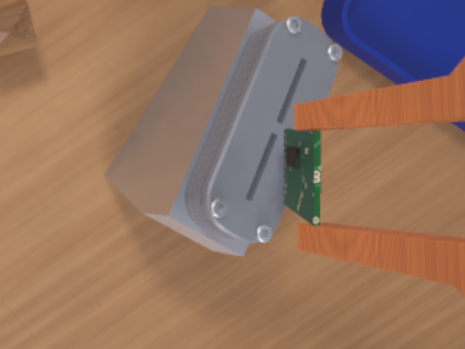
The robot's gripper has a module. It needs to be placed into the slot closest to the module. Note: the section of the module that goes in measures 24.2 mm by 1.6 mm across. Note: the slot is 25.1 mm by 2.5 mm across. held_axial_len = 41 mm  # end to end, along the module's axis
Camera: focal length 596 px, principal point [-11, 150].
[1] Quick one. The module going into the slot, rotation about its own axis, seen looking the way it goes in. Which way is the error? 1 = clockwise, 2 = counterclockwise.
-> 2
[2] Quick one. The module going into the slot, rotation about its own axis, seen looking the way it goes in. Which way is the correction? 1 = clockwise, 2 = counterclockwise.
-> 1
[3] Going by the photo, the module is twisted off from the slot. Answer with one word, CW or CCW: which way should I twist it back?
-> CW
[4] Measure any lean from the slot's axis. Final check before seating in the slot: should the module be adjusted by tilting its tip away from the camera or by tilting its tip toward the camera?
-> It should be adjusted by tilting its tip 32.2° toward the camera.
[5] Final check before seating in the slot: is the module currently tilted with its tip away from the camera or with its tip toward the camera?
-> It is tilted with its tip 32.2° away from the camera.
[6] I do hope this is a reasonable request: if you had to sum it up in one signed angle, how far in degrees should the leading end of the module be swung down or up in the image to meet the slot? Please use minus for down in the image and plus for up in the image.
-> -4.9°
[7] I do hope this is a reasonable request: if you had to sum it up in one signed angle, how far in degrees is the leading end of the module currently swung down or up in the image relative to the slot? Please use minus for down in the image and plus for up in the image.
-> +4.9°
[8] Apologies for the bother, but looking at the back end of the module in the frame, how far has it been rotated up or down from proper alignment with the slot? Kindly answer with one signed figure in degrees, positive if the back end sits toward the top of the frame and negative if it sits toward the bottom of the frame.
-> -4.9°
